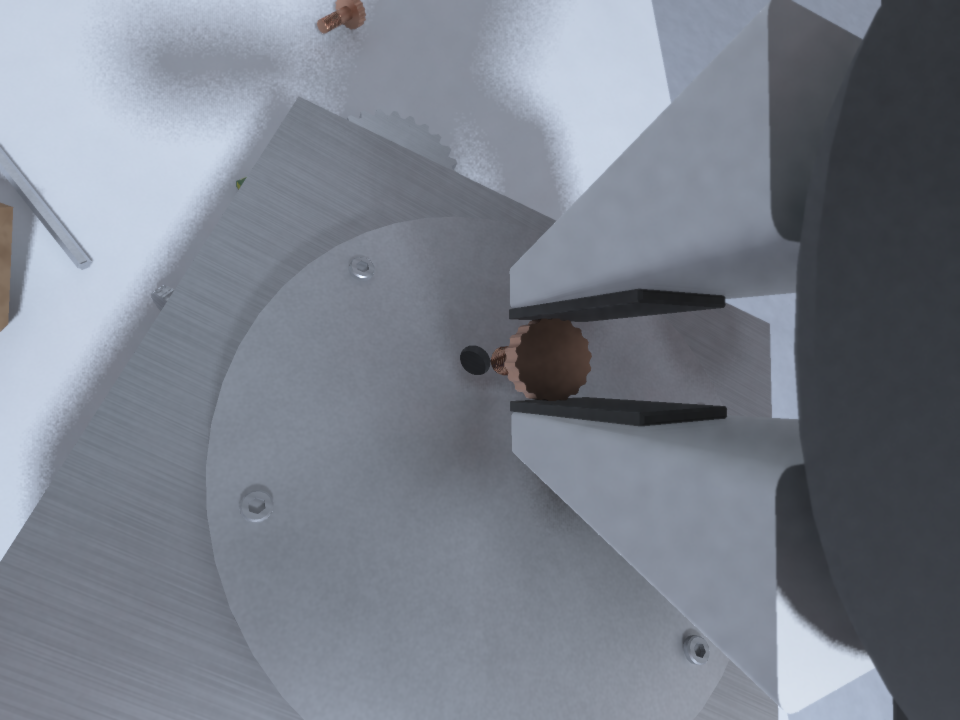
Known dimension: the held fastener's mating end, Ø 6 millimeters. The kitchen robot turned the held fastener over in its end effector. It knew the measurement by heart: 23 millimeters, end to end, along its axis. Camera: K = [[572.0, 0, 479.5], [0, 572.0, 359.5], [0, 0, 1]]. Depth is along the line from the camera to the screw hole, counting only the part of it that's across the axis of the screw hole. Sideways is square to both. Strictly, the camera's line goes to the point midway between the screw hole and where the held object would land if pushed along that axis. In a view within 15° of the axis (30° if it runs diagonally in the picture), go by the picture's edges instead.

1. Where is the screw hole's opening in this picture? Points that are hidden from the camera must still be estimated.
(475, 360)
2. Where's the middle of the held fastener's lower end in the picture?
(503, 360)
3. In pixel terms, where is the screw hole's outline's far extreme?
(484, 350)
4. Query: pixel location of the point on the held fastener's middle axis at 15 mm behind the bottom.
(534, 360)
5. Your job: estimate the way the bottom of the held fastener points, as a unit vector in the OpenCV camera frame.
[-0.34, 0.01, 0.94]
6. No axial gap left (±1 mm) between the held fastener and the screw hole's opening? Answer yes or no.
No
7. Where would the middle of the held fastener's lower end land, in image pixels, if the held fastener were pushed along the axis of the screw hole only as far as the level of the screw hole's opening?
(489, 375)
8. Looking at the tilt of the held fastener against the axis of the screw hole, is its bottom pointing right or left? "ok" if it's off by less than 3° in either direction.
Left
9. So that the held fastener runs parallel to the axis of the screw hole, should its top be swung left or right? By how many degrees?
15° left
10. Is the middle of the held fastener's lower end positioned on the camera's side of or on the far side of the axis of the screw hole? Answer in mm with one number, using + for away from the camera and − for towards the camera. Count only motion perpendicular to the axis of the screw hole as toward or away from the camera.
0
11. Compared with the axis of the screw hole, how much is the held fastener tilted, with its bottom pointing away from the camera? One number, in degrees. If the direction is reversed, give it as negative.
+18
